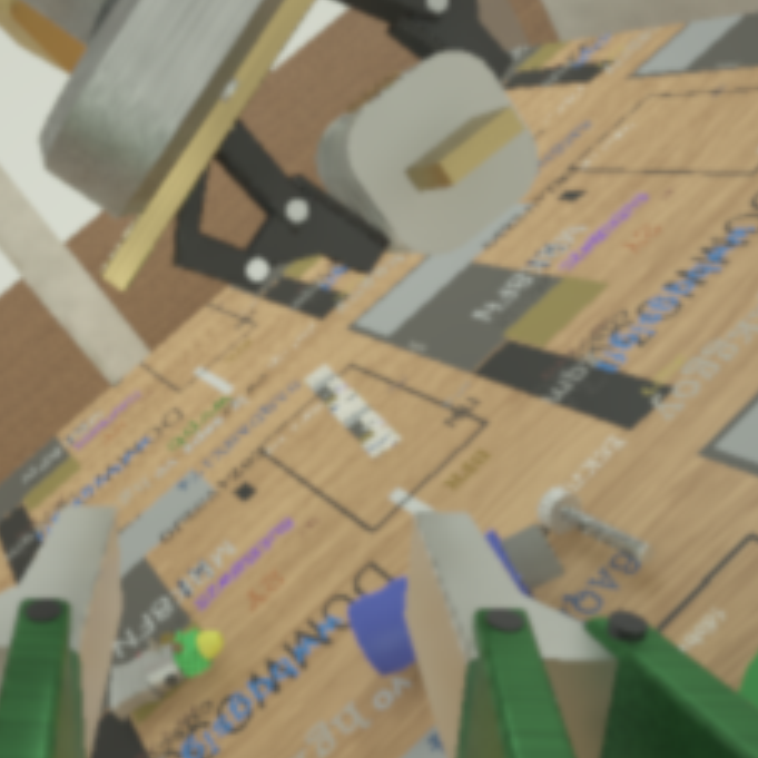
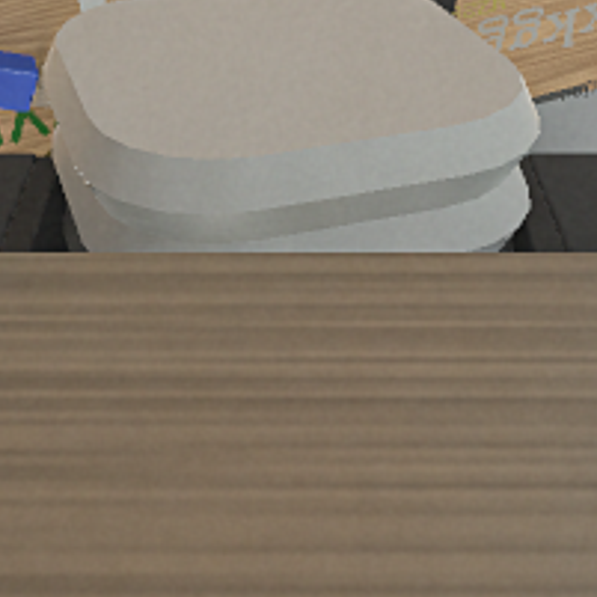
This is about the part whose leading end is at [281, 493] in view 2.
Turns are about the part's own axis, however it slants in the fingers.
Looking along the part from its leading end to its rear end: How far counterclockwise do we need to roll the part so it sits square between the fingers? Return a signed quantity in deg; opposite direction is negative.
18

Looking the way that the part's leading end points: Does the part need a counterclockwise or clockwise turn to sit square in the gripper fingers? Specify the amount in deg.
Clockwise, 18°

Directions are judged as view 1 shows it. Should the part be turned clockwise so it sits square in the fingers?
No
